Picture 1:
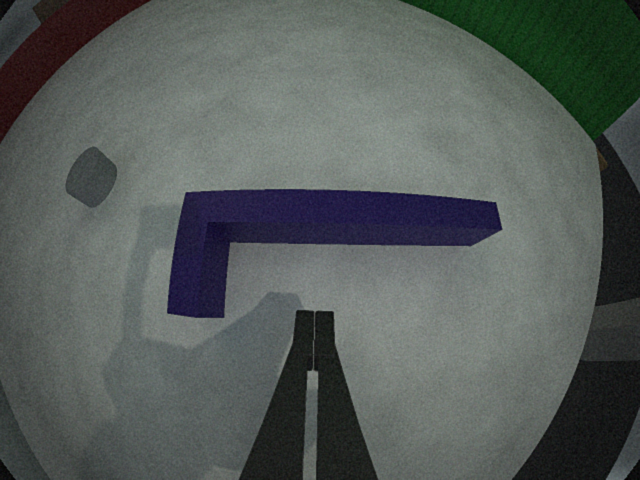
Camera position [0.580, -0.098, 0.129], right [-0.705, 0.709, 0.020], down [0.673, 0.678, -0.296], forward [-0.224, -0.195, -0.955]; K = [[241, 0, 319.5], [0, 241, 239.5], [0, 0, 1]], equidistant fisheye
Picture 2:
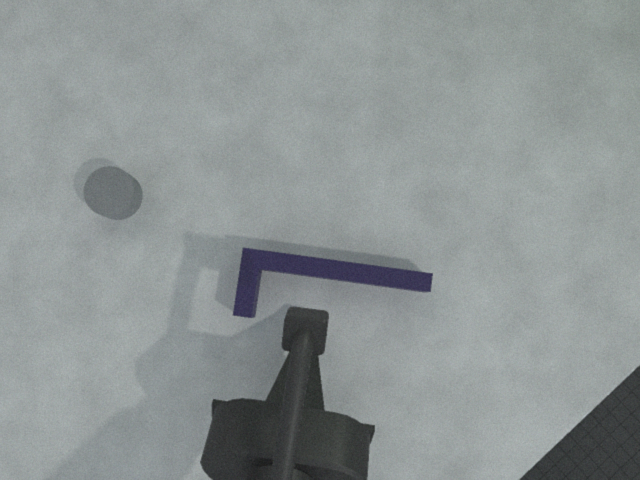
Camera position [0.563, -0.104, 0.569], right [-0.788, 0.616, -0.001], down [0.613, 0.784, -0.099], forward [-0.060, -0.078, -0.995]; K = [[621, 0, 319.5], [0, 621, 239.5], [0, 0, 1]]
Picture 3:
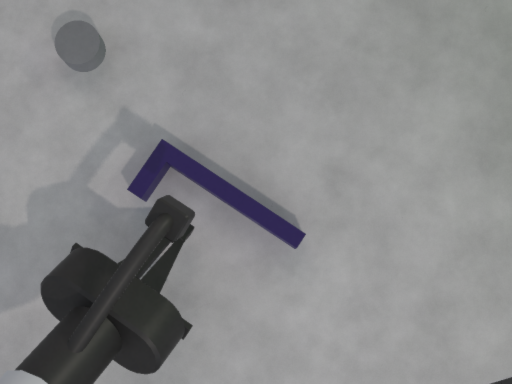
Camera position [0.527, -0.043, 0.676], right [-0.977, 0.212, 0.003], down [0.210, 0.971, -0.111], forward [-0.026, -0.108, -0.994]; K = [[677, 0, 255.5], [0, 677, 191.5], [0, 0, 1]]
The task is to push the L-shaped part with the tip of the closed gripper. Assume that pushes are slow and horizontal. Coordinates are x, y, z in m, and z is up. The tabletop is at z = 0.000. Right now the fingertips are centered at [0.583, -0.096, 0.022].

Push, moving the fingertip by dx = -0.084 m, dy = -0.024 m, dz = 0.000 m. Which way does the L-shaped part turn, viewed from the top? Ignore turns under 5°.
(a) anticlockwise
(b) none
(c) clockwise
a

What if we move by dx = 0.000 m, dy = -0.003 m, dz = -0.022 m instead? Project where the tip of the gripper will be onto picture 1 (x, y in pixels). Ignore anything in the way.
[310, 314]

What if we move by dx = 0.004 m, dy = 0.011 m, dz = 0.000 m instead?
[326, 344]

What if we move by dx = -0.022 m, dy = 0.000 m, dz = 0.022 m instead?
[359, 276]

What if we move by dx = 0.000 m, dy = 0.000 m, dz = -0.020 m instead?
[314, 318]

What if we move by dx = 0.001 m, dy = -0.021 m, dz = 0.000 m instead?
[280, 287]

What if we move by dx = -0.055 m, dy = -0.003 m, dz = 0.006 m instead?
[394, 225]
